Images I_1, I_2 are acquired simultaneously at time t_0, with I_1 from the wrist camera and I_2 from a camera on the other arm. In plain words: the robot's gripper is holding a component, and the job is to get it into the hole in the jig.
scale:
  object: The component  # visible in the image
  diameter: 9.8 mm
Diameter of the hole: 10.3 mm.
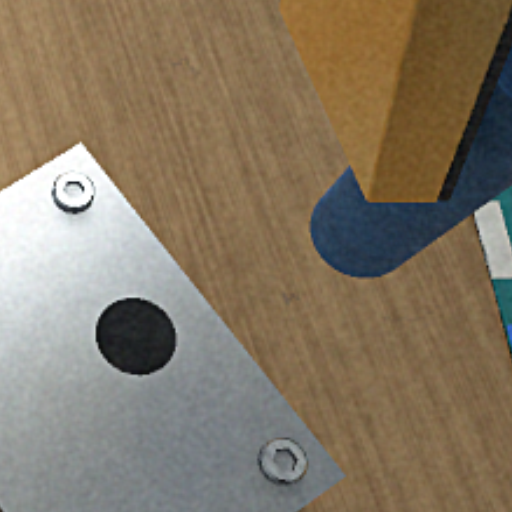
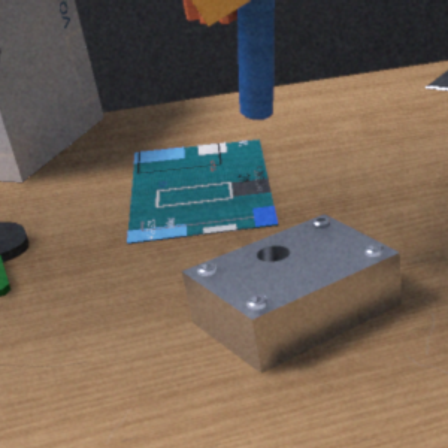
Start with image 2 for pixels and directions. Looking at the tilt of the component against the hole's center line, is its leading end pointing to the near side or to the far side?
Far side

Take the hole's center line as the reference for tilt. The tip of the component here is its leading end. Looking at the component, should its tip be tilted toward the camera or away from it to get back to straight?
toward

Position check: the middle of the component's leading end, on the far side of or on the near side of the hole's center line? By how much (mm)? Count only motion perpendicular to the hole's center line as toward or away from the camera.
Far side, 15.6 mm

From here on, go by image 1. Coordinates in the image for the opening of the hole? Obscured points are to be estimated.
(135, 336)

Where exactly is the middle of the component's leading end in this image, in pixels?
(358, 232)

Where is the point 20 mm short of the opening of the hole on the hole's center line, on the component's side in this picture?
(166, 285)

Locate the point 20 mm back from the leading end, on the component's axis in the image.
(420, 176)

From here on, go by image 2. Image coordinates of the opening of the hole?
(273, 253)

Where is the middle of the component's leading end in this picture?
(256, 114)

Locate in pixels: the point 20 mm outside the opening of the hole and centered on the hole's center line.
(264, 192)

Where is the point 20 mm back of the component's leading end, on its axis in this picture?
(256, 45)

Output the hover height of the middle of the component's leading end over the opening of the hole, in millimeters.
37.4 mm

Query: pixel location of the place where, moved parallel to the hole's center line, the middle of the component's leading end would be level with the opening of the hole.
(273, 230)

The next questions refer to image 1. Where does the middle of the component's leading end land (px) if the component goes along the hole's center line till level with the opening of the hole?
(259, 339)
